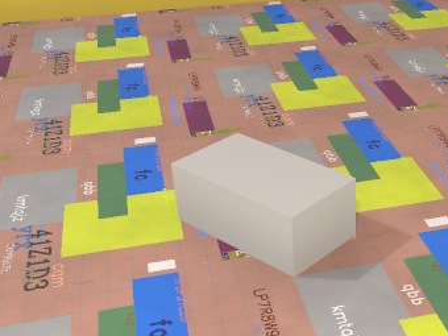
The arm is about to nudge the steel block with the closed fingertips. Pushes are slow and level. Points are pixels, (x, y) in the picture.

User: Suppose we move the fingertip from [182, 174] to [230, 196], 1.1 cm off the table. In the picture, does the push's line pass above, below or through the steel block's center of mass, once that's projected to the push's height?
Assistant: Through it

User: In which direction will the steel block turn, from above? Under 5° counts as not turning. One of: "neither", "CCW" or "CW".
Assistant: neither
